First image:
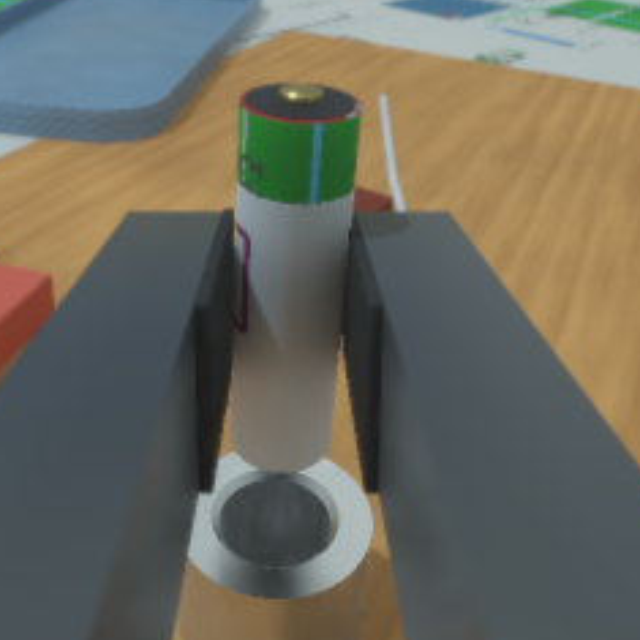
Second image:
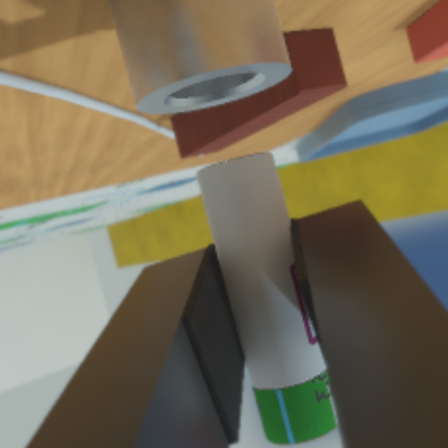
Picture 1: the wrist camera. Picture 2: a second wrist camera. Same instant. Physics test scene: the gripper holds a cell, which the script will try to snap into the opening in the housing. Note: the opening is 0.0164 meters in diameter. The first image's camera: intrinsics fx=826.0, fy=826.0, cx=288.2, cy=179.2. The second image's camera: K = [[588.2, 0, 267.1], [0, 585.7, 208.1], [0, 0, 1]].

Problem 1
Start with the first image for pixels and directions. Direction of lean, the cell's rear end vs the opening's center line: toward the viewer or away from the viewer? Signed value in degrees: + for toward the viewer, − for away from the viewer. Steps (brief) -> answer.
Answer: Tip at [280, 438]
50 mm back along its center line: [300, 99]
If it were straight, that would be at [300, 99]
The difference has a component of 0.0 px away from the viewer
At about 2.74 px/mm, that's 0.0 / 2.74 = 0.0 mm
Its rear end leans asin(0.0 / 50) = 0° that way
So: 0
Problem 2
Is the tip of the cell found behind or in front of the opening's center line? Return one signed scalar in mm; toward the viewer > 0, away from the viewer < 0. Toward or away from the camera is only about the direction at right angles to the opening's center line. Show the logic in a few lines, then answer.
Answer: The first image: tip at [280, 438], opening at [275, 514]
The second image: tip at [233, 161], opening at [214, 90]
Let g be the gap along the axis, d the offset away from the first image's camera, and s the offset to the right in the first image
s ≈ 0.1 mm
In the first image it looks 10.0 mm out along the axis: 0.69 g + 0.72 d = 10.0
In the second image it looks 13.1 mm out along the axis: 0.98 g + 0.21 d + 0.01 s = 13.1
Solving: g = 13.1 mm, d = 1.4 mm
So: -1.4
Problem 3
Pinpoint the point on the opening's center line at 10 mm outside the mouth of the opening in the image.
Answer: [278, 461]
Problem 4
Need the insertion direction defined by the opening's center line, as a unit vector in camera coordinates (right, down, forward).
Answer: [-0.05, 0.91, 0.41]
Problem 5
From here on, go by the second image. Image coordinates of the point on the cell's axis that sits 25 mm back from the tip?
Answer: [268, 295]
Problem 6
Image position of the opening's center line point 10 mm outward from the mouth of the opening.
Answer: [229, 144]
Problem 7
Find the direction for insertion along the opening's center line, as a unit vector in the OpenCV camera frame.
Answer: [-0.25, -0.97, -0.01]
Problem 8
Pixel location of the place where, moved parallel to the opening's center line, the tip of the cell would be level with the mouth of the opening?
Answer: [215, 91]
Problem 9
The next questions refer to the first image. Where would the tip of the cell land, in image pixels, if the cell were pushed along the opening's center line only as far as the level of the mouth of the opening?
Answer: [276, 508]
